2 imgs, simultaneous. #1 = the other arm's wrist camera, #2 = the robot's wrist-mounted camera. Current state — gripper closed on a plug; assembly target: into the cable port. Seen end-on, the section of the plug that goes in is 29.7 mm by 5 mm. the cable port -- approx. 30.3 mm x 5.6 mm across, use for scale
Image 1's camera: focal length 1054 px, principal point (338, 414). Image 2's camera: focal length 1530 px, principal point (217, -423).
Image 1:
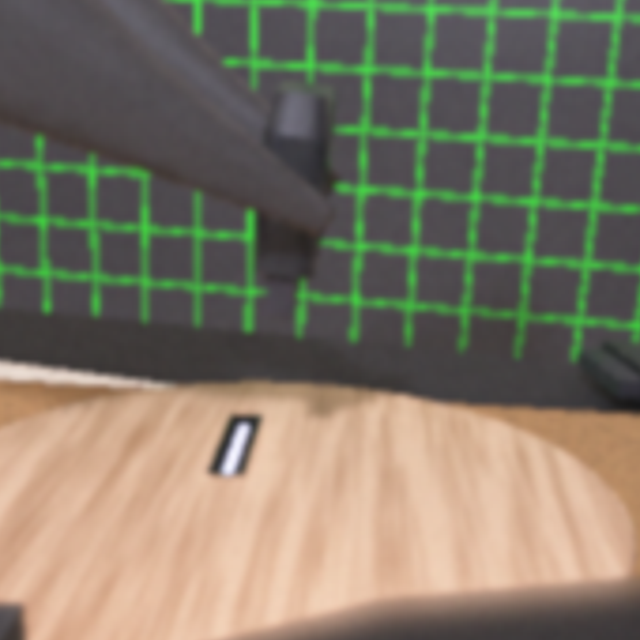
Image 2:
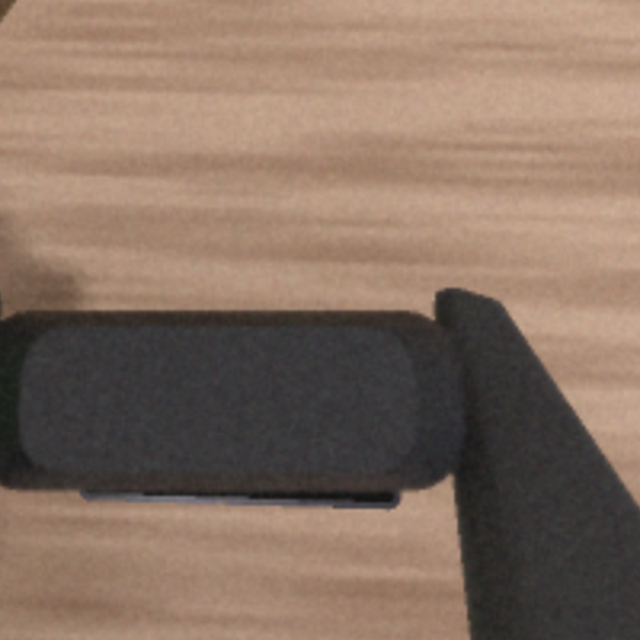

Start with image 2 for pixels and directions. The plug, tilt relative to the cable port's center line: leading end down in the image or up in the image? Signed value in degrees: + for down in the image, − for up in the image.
5

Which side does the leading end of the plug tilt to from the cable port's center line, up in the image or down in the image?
Down
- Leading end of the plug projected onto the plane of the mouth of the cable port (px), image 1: (278, 441)
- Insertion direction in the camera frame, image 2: [0.02, 0.41, 0.91]

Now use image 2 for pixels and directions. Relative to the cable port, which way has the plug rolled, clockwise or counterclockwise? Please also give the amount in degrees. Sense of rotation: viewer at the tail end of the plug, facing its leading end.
Counterclockwise, 1°

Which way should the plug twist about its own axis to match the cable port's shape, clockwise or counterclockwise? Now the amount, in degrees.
Clockwise, 1°
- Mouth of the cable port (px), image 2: (239, 465)
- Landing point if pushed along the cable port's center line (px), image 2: (224, 378)

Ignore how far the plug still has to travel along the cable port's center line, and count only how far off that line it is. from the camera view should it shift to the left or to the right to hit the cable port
to the right

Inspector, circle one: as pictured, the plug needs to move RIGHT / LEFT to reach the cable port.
Right
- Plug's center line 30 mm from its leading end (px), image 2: (217, 398)
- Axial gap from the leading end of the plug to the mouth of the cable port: 27 mm
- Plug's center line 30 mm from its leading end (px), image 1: (303, 120)

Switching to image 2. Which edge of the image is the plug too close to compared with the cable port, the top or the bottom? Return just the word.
top
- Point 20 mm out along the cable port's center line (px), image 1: (238, 336)
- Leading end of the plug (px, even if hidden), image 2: (217, 401)
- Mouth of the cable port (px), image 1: (236, 442)

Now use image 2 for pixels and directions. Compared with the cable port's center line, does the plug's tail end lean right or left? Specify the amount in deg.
Right, 1°
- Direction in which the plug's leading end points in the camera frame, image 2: [0.00, 0.48, 0.88]
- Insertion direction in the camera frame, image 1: [-0.05, 0.94, 0.33]
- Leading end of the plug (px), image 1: (283, 295)
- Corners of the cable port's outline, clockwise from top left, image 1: (232, 414), (261, 415), (241, 475), (208, 473)
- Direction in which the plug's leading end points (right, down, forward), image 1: [-0.13, 0.93, 0.35]

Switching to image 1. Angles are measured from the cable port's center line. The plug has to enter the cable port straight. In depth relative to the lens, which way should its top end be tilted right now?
Away from the lens
